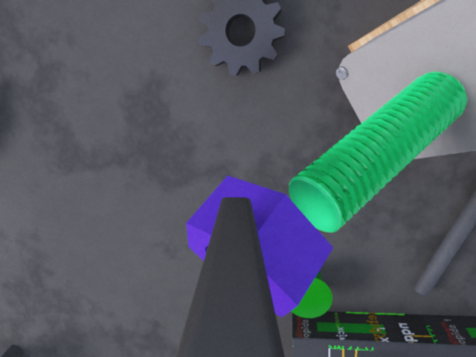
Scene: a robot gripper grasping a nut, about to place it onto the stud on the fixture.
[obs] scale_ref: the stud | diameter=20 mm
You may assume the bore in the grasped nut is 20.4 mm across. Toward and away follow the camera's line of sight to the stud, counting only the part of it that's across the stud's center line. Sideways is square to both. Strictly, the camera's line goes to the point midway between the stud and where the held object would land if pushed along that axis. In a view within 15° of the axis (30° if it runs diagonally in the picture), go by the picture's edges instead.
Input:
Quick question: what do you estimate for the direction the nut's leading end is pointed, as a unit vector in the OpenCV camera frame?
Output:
[0.58, -0.69, 0.43]

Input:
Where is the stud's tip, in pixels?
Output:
(312, 206)

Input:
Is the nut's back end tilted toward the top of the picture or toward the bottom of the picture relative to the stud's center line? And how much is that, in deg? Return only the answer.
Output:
Down, 12°

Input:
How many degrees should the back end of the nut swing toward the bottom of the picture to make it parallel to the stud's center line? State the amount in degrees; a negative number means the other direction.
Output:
-12

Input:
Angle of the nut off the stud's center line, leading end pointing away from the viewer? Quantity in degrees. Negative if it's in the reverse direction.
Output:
1

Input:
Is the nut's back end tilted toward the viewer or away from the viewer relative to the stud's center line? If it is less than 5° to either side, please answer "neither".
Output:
neither

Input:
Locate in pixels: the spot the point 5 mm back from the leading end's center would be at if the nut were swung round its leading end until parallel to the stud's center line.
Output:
(259, 234)

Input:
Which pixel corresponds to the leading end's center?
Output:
(272, 223)

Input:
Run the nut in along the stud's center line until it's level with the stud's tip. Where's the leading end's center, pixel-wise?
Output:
(303, 197)

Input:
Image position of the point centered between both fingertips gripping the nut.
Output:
(237, 243)

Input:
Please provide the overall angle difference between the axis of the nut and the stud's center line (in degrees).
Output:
13°
